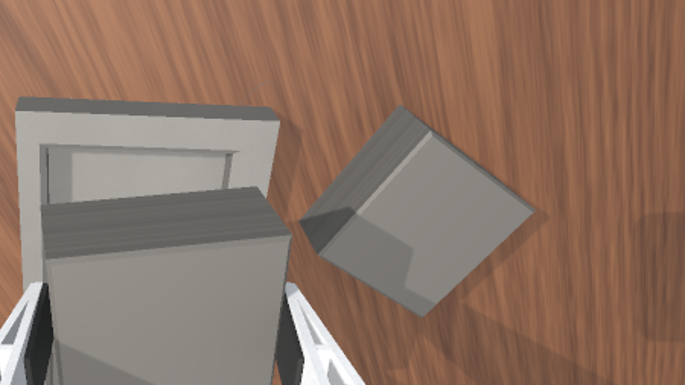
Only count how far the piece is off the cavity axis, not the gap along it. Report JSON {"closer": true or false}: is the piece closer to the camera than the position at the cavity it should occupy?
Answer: {"closer": true}
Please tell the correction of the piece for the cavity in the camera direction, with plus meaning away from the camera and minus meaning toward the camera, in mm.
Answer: +15.6 mm
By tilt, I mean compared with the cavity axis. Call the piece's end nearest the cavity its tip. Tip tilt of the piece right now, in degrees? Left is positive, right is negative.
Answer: +6°
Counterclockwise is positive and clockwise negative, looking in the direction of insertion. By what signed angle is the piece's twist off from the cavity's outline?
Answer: +4°
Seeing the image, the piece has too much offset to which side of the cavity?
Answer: The right
